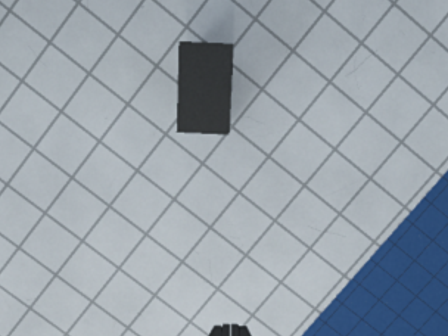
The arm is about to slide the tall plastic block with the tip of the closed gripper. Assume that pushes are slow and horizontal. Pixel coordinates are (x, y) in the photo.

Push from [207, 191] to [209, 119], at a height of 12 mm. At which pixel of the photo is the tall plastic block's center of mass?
[208, 88]

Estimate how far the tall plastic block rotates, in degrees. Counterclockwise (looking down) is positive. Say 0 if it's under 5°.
0
